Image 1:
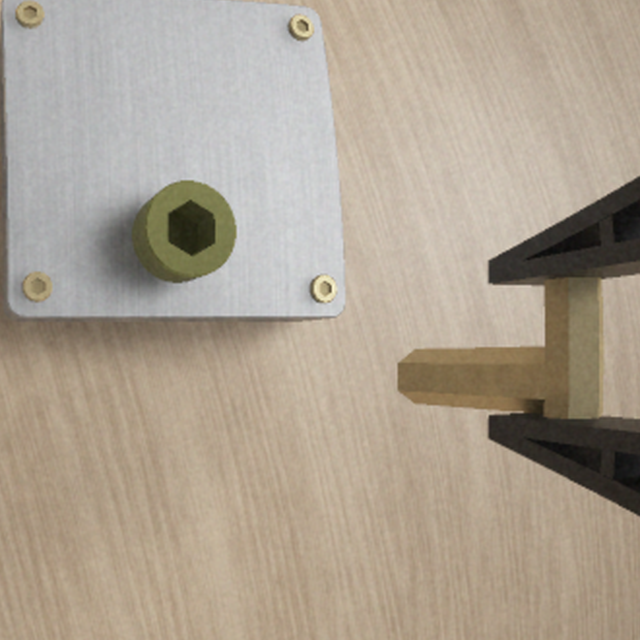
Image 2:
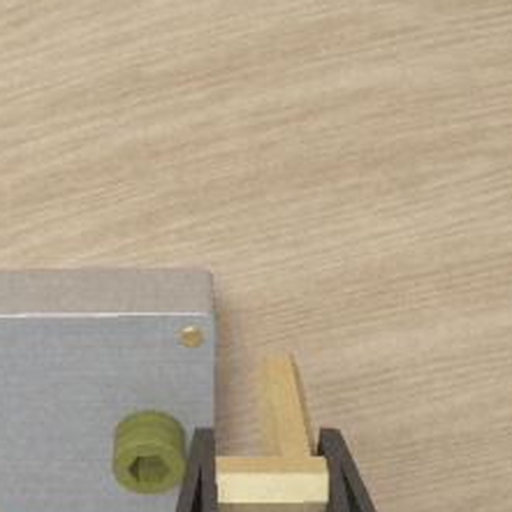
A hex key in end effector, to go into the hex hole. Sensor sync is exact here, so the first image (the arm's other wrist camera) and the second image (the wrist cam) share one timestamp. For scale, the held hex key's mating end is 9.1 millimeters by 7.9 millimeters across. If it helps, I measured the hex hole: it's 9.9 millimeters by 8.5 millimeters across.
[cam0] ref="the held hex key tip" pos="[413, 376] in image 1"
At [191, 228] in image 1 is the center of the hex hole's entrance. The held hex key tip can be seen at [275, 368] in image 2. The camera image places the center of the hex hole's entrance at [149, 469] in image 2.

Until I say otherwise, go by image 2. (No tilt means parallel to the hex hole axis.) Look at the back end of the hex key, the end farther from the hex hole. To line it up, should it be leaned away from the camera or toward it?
Away
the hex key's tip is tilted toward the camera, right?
no
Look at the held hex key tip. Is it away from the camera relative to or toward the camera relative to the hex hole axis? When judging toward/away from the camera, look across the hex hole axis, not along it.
Toward
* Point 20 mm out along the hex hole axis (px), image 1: [227, 207]
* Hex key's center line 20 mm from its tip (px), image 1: [492, 378]
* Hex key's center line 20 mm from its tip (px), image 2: [286, 426]
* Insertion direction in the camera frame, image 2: [0.00, -0.68, 0.74]
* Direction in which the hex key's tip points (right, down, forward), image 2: [0.00, -0.58, 0.82]
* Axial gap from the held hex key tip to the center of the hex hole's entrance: 1.09 cm
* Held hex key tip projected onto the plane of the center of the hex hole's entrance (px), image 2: [271, 335]
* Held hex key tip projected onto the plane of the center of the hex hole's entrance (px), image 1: [383, 374]
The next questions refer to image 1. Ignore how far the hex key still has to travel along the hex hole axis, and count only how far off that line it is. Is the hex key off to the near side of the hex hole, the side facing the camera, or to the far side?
far
